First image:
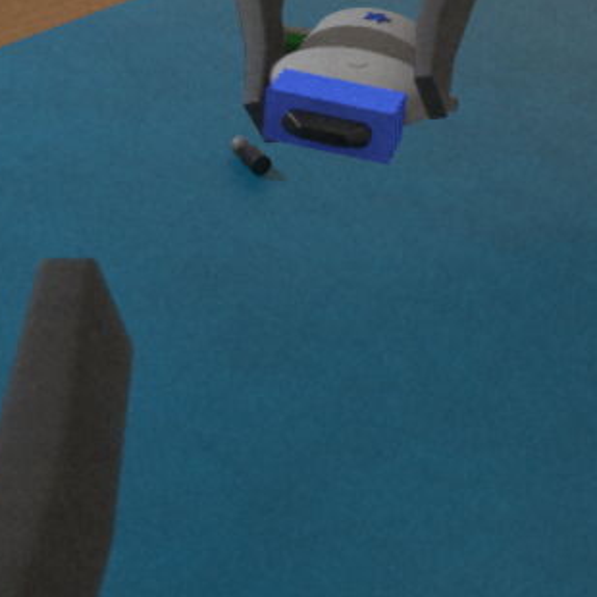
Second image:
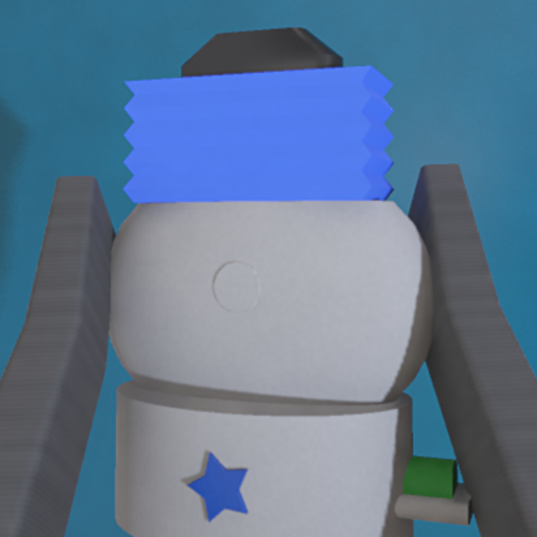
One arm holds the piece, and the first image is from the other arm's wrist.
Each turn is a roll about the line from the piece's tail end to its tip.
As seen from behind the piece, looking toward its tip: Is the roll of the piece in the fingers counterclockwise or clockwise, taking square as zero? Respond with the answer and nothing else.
counterclockwise
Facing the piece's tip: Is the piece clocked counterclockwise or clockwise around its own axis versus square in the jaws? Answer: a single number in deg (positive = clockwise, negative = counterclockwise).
20
